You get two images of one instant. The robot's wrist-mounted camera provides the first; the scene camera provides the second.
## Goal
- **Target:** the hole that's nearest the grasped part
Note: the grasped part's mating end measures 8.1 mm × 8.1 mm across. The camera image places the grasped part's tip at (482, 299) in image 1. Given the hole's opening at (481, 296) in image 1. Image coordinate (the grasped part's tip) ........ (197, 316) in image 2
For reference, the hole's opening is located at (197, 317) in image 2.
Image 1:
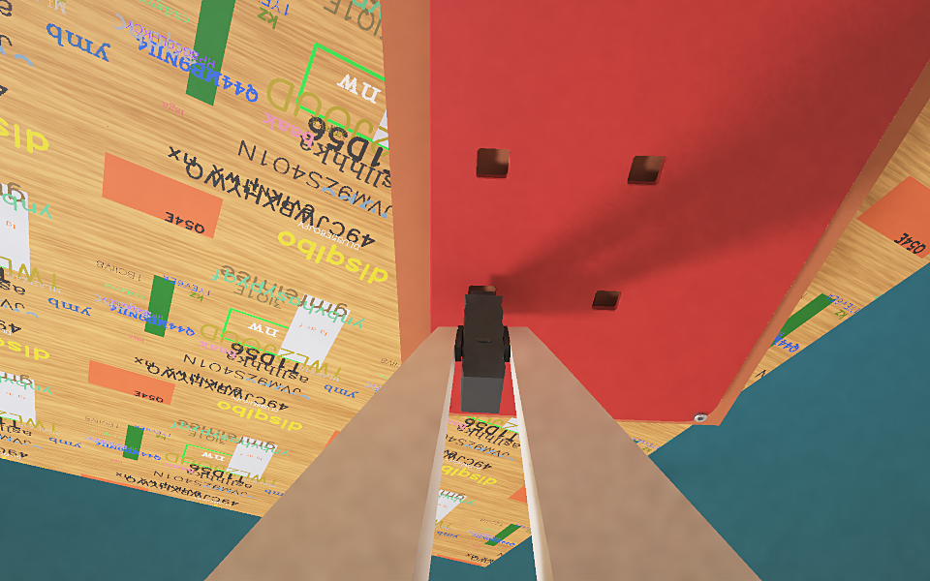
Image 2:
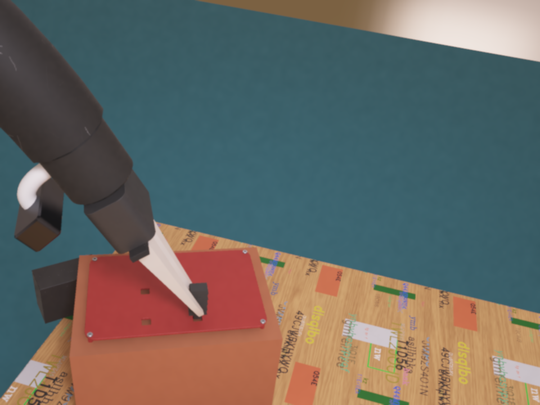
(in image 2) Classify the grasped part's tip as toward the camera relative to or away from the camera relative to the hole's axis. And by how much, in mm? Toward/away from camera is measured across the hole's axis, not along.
Away, 0.1 mm
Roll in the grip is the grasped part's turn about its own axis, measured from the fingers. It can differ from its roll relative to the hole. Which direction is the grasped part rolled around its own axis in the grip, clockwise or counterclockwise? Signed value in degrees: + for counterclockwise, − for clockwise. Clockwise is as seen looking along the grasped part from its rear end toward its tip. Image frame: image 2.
-4
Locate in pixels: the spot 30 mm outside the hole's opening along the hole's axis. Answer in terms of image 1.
(482, 361)
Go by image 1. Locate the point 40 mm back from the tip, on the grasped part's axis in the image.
(482, 392)
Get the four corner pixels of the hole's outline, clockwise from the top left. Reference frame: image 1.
(469, 285), (495, 286), (493, 306), (468, 305)
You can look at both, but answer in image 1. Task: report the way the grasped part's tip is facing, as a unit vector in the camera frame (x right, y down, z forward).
[0.02, -0.67, 0.74]
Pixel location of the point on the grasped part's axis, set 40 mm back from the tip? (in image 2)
(198, 287)
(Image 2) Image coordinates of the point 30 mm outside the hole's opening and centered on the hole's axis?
(198, 296)
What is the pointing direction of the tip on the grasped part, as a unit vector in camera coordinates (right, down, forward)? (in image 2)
[-0.11, 0.82, 0.57]
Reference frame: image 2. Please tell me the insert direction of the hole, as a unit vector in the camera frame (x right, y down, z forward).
[-0.10, 0.82, 0.56]
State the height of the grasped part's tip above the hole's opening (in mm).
2.0 mm
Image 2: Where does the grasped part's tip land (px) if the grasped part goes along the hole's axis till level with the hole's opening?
(197, 317)
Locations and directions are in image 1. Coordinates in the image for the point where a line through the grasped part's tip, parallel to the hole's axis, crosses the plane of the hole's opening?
(482, 295)
